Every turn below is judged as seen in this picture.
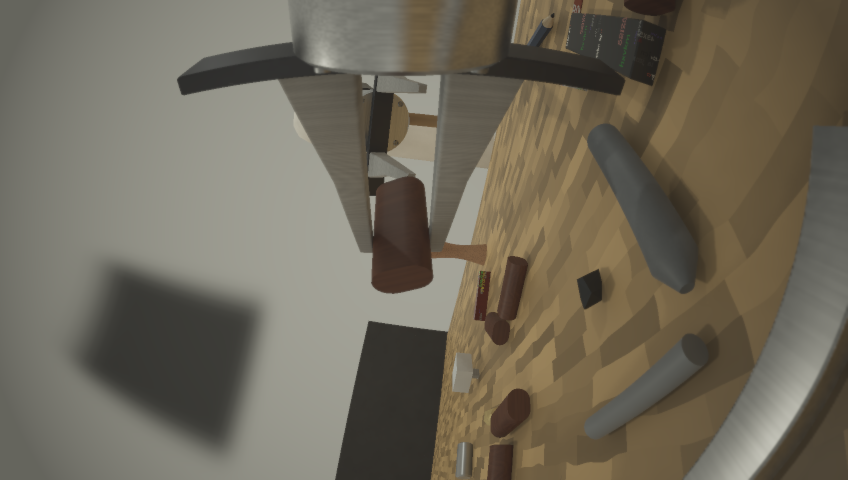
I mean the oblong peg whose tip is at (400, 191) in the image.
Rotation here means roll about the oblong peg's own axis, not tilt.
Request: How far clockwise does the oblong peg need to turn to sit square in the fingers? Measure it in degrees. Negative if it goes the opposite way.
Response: 21

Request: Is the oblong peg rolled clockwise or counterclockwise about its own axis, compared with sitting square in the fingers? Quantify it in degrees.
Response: Counterclockwise, 21 degrees
